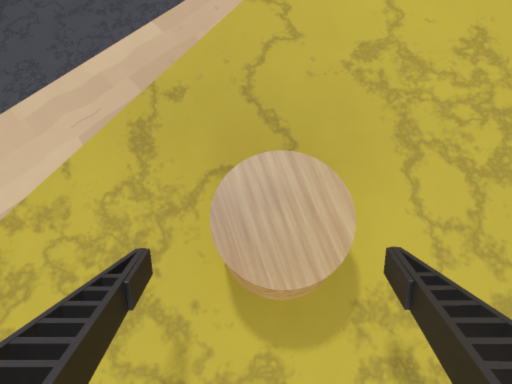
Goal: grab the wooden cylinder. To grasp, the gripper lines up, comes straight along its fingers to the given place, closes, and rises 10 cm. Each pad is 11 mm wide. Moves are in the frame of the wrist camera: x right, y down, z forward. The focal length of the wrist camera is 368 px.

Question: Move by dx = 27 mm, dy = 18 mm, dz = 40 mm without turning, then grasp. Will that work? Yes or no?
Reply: No
